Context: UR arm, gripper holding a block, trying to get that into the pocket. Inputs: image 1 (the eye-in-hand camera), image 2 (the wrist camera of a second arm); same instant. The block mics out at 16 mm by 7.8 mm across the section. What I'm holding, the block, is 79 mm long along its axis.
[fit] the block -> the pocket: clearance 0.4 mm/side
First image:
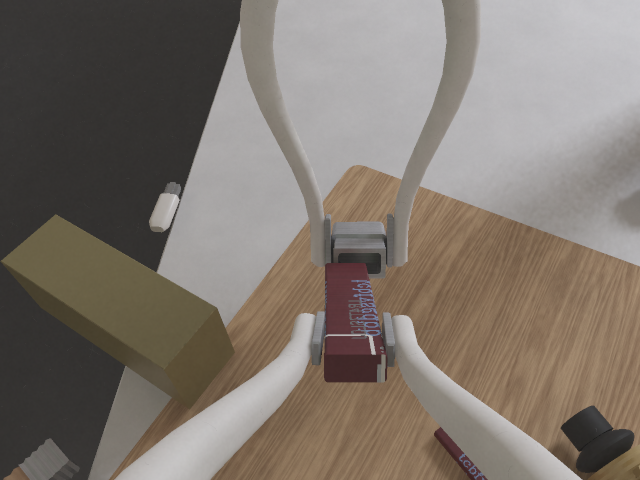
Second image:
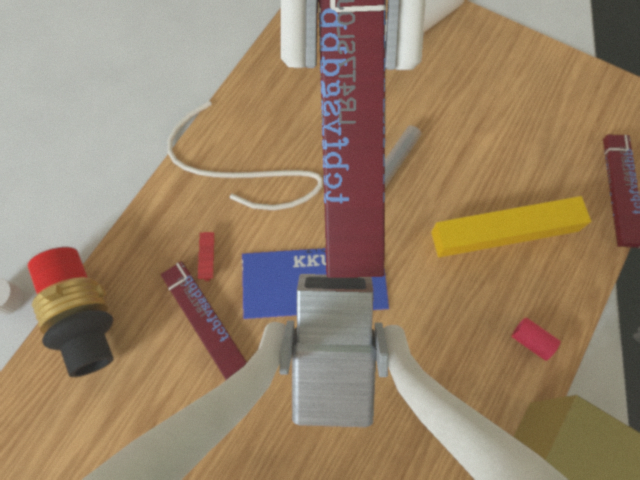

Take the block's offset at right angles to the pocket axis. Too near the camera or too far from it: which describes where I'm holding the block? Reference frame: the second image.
Too far from it.
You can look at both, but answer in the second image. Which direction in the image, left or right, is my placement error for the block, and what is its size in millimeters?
Right, 5 mm
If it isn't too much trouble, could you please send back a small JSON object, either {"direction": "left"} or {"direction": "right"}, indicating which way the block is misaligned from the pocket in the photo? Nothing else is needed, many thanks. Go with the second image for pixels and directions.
{"direction": "right"}
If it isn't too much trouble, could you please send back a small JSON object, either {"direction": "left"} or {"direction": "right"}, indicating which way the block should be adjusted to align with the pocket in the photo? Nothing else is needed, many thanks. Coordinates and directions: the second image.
{"direction": "left"}
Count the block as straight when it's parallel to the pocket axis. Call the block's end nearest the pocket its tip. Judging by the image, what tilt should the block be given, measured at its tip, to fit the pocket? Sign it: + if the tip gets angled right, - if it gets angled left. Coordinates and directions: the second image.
-2°
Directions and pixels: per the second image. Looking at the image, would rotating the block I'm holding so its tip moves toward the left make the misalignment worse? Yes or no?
No
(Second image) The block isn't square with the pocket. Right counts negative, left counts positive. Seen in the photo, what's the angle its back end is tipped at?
2°
